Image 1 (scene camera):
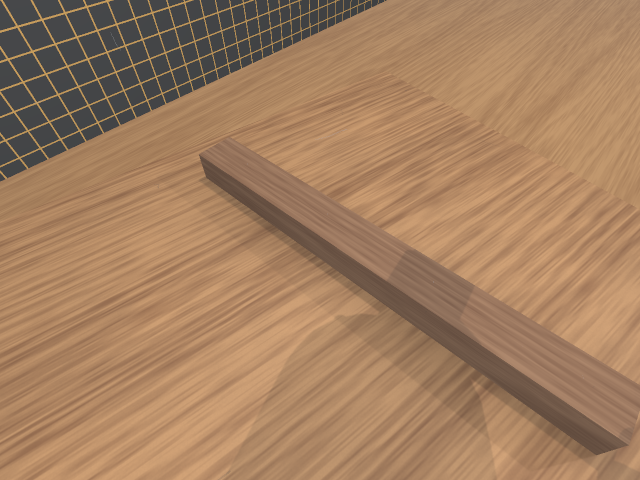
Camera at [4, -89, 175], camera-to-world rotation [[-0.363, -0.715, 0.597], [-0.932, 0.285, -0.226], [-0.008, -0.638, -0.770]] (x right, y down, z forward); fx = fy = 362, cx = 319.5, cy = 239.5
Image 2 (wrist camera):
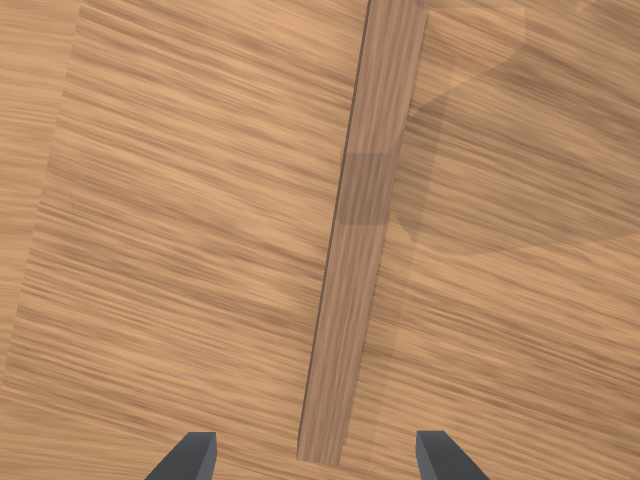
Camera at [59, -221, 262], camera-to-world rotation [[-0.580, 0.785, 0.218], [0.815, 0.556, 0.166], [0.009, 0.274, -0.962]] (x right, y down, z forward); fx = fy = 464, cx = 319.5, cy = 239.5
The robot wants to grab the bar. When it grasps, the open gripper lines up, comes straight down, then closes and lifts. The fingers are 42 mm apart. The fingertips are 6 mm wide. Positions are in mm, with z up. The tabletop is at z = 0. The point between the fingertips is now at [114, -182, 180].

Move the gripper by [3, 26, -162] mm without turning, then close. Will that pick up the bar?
Yes.
